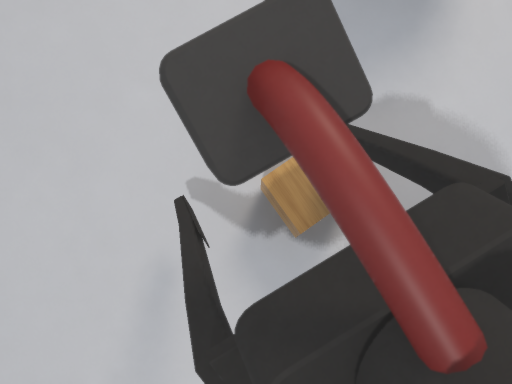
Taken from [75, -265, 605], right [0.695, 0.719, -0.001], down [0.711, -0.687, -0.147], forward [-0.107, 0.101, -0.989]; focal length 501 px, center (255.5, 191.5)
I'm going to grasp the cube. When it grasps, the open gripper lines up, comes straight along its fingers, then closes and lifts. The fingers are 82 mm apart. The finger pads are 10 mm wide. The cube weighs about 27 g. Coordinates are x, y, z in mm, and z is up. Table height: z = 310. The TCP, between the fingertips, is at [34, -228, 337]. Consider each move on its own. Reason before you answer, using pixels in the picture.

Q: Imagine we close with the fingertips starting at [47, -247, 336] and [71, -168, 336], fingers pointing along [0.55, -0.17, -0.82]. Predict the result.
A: Open fingertips: [245, 204] and [377, 137]
Their height above the table: 26 mm
Way in: clear.
The fingers overlap it by 15 mm from their tips.
Width at the pads: 35 mm
Once gripped, the pads press on it head-on.
Weight: about 27 g
Center of mass: [304, 191]
The pads can hold that.
Answer: It's held firmly, and lifts cleanly.

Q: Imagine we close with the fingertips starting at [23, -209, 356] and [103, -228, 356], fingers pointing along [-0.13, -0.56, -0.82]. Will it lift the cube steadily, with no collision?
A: Open fingertips: [265, 117] and [351, 254]
Their height above the table: 46 mm
Way in: clear.
Between the pads: nothing. They close 9 mm short of it.
Answer: No

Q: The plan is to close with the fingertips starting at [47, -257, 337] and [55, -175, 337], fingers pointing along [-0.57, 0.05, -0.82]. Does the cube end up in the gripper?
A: Open fingertips: [232, 218] and [348, 124]
Their height above the table: 27 mm
Way in: clear.
The fingers overlap it by 13 mm from their tips.
Width at the pads: 36 mm
Once gripped, the pads press on it head-on.
Weight: about 27 g
Center of mass: [304, 191]
The pads can hold that.
Answer: Yes

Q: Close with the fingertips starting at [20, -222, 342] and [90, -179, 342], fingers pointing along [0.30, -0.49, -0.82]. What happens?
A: Open fingertips: [243, 135] and [391, 173]
Their height above the table: 32 mm
Way in: clear.
The fingers overlap it by 6 mm from their tips.
They meet a corner or a slope.
That's too steep for friction to hold.
Answer: It slips out as the fingers close.

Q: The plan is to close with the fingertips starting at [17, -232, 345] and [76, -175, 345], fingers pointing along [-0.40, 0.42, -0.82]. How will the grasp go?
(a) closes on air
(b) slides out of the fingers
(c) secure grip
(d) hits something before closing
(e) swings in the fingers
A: Open fingertips: [226, 143] and [380, 149]
Their height above the table: 35 mm
Way in: clear.
The fingers overlap it by 4 mm from their tips.
They meet a corner or a slope.
That's too steep for friction to hold.
Answer: b
